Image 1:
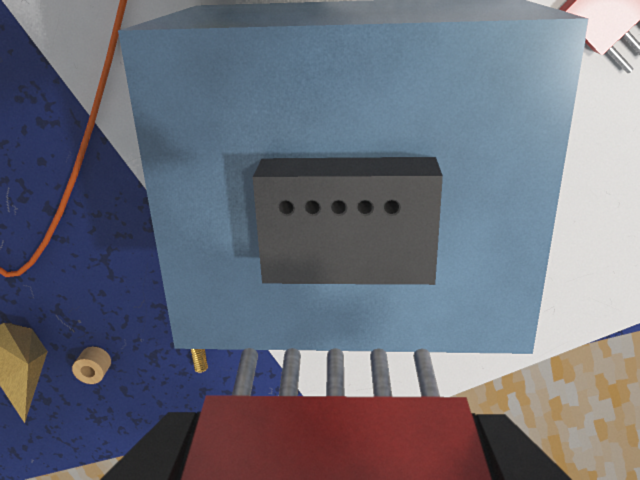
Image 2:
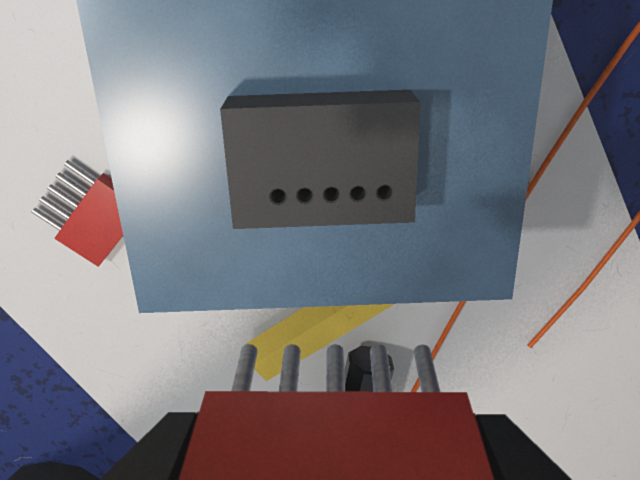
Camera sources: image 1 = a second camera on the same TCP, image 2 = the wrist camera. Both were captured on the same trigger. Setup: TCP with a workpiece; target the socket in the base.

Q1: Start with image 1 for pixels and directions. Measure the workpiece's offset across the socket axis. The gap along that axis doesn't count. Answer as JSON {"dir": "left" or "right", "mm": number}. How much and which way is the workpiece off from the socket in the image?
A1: {"dir": "right", "mm": 2.0}
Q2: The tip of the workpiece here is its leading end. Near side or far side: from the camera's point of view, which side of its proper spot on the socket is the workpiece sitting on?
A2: Near side
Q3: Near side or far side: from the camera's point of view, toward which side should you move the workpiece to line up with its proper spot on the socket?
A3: Far side
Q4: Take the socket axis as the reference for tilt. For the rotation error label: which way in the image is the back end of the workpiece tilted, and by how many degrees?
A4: Right, 2°
